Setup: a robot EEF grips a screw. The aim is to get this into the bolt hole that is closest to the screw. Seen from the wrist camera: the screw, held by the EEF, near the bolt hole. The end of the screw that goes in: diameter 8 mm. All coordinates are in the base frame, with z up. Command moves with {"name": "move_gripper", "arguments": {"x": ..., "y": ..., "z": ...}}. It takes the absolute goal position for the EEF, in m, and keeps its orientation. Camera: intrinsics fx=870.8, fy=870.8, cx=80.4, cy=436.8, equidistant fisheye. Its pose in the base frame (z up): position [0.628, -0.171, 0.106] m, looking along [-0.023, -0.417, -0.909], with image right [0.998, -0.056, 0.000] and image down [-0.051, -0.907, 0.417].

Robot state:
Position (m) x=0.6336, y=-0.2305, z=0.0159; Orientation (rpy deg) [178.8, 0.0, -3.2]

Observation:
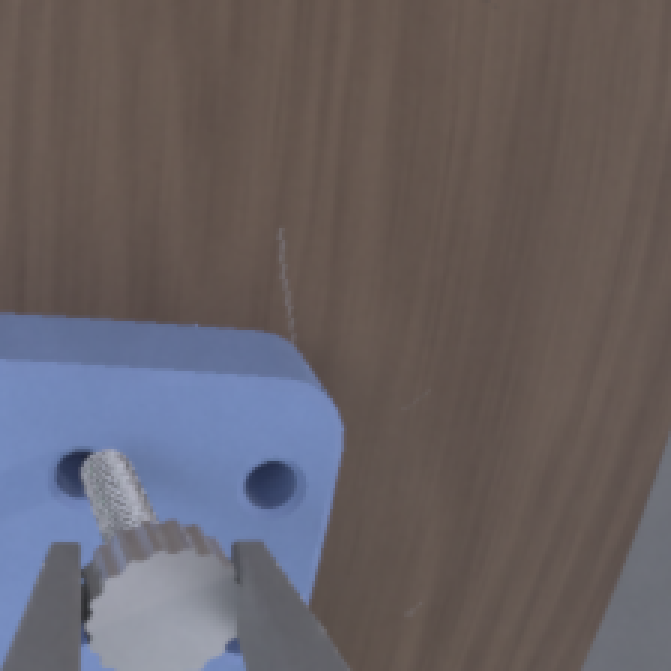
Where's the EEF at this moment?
x=0.6336, y=-0.2305, z=0.0159
